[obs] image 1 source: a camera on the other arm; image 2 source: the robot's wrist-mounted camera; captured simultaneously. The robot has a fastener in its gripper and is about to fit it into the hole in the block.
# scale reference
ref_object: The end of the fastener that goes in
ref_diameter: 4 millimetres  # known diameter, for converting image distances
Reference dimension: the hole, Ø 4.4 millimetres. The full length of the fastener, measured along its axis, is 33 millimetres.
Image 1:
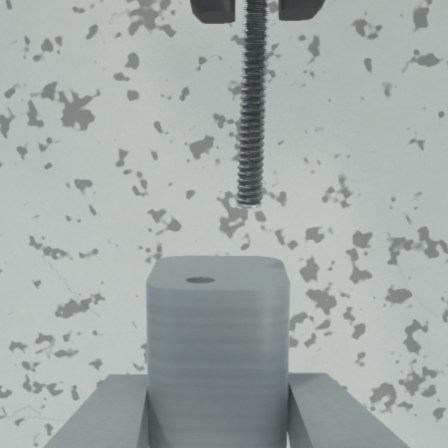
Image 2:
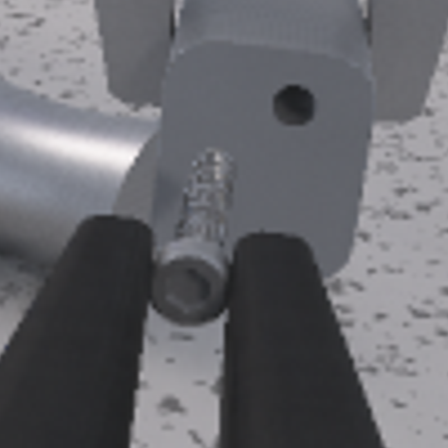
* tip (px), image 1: (249, 205)
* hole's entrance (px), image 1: (200, 280)
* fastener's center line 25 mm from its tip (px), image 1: (255, 29)
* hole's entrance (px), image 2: (294, 106)
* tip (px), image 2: (214, 168)
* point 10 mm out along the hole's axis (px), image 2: (294, 142)
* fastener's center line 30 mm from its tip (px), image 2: (191, 277)
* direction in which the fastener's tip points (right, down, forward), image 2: [0.12, -0.39, 0.91]
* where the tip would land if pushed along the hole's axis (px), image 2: (219, 128)
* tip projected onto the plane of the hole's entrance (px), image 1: (248, 275)
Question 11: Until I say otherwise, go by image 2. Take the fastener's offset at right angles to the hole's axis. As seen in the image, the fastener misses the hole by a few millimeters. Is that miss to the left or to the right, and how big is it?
To the left, 7 mm
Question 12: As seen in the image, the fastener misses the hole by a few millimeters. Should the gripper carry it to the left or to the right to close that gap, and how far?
To the right, 7 mm
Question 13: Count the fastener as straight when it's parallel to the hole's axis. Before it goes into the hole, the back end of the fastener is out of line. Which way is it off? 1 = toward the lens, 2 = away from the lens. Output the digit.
1
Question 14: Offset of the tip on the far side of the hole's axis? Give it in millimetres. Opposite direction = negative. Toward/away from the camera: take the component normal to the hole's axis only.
3
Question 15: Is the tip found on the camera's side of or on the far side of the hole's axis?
far side
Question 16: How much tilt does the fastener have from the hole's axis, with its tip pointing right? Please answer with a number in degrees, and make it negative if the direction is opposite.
1
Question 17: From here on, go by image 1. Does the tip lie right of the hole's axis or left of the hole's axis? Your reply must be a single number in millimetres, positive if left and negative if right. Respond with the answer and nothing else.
-7
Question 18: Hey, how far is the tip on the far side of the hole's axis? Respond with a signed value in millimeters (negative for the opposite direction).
3
